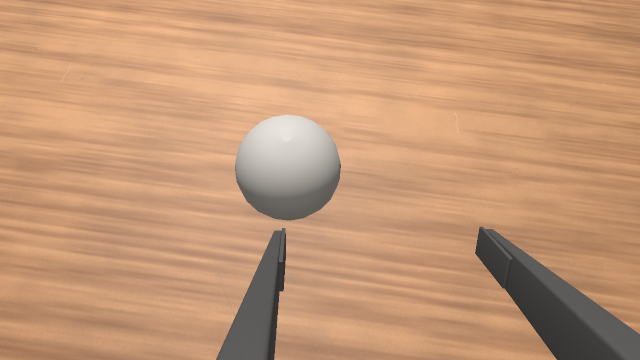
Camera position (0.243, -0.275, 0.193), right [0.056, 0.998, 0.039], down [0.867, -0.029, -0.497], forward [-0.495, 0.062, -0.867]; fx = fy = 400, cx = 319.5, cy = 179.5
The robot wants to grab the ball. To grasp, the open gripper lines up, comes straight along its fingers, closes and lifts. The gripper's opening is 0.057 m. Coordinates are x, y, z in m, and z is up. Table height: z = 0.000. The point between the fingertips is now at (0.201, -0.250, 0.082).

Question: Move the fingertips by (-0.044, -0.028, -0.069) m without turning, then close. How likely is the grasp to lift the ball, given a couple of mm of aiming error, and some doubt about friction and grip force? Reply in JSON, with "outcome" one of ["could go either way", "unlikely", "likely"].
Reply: {"outcome": "could go either way"}
